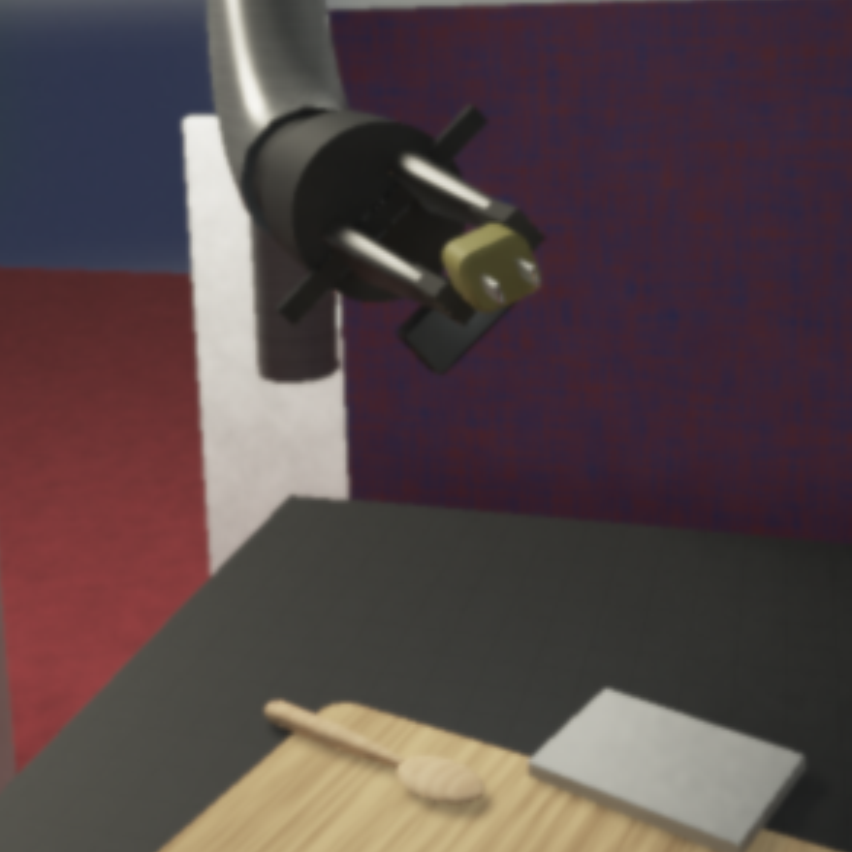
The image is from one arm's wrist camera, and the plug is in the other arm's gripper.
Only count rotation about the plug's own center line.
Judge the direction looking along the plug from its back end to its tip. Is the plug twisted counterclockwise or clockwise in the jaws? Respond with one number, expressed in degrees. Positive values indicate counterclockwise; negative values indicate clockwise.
21

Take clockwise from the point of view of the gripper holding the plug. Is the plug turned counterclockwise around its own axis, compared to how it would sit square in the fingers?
Yes

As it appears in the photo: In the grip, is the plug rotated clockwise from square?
Yes

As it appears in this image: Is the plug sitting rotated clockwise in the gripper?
Yes
